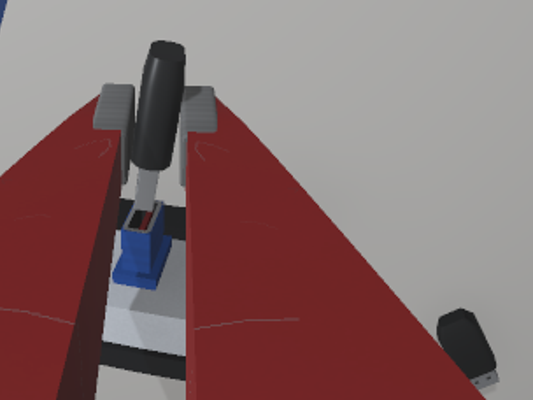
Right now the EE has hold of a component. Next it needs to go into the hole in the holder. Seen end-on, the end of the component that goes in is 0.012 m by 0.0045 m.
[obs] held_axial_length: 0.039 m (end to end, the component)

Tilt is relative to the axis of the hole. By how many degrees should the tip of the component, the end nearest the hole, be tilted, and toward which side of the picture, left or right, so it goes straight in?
7° to the right

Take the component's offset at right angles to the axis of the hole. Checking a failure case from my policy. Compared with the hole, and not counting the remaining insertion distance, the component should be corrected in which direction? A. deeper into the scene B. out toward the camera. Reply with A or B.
A

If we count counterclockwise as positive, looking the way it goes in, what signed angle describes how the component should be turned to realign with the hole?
-12°

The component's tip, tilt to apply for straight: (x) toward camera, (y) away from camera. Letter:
x

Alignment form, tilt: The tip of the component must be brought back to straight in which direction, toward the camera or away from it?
The tip must be brought back 2° toward the camera.
